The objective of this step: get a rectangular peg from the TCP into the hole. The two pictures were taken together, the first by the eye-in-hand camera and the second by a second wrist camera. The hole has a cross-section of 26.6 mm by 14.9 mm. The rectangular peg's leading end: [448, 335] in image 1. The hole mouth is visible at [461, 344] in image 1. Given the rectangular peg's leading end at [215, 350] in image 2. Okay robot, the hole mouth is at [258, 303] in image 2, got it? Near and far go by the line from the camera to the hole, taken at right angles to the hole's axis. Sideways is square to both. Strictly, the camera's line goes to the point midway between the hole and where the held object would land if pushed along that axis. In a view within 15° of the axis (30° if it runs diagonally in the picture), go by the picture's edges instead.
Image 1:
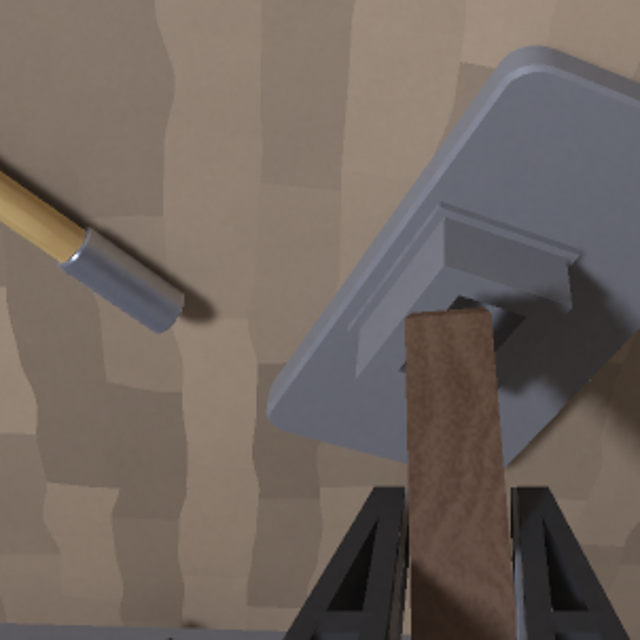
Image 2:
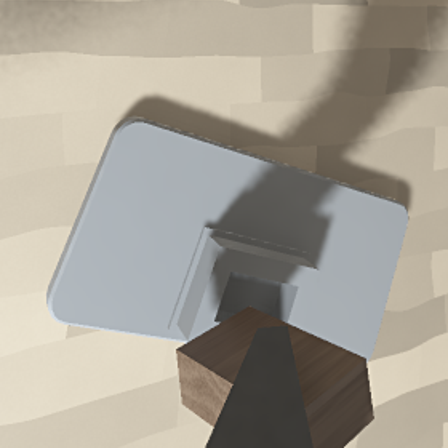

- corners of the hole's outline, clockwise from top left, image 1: [458, 295], [526, 316], [462, 390], [397, 371]
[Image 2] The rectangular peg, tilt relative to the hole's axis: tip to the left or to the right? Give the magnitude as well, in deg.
left, 14.4°
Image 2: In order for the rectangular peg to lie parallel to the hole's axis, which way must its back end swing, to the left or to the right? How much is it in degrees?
left, 14.4°
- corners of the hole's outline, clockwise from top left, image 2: [230, 271], [298, 286], [284, 333], [213, 321]
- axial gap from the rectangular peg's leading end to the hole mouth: 10.7 mm
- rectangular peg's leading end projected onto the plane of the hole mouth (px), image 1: [448, 281]
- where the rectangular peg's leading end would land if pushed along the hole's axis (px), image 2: [202, 332]
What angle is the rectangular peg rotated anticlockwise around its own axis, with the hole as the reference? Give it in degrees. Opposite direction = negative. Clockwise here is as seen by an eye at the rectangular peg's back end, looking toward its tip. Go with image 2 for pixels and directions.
28.1
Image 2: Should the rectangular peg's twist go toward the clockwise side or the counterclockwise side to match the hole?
clockwise
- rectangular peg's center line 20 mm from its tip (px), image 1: [454, 466]
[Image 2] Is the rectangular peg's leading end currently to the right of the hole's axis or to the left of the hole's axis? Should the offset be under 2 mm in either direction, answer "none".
left
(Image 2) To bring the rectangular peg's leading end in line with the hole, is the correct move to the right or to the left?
right
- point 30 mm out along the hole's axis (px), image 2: [304, 351]
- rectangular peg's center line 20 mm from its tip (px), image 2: [259, 376]
